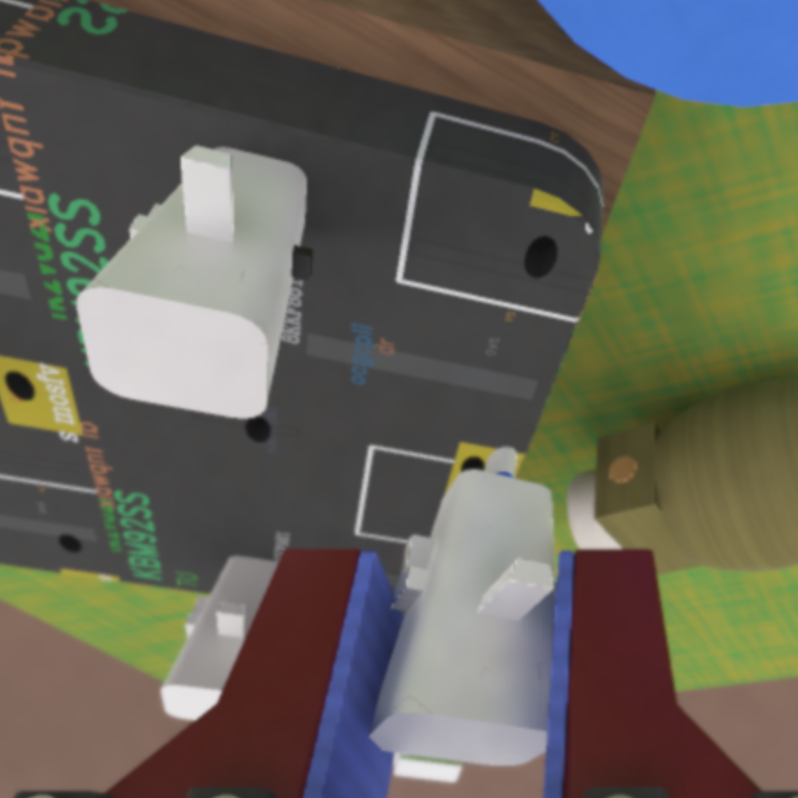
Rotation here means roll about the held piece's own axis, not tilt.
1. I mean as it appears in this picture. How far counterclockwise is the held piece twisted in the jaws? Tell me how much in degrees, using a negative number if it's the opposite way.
-25

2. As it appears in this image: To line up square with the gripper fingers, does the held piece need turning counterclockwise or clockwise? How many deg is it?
25 deg counterclockwise

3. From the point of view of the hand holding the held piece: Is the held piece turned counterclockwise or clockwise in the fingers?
Clockwise
